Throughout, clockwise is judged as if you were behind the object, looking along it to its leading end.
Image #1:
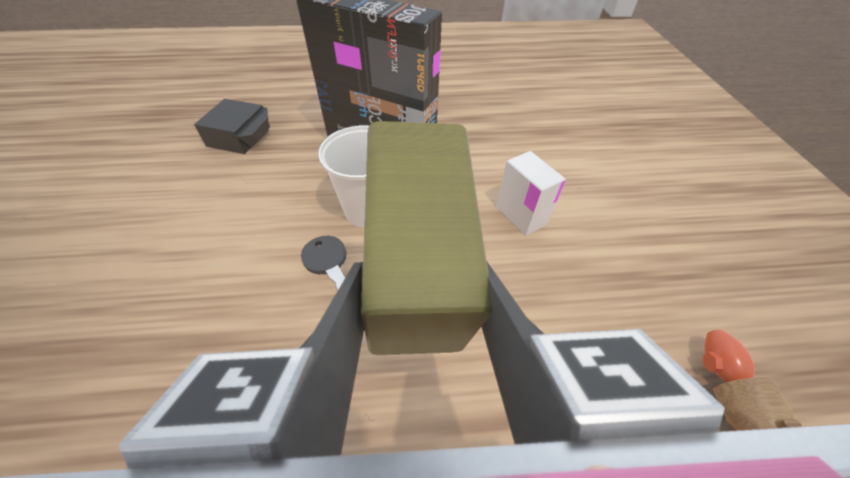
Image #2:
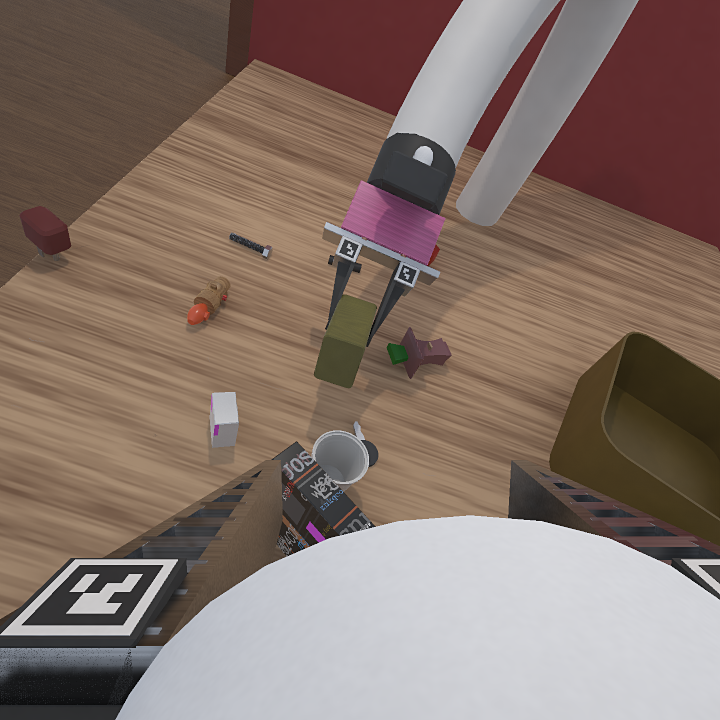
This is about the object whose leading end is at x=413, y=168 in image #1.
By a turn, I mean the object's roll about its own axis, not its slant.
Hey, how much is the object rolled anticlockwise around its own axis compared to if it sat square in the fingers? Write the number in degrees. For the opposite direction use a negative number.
-6

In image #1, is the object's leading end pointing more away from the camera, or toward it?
Away

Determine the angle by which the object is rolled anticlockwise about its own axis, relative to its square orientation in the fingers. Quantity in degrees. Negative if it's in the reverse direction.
-6
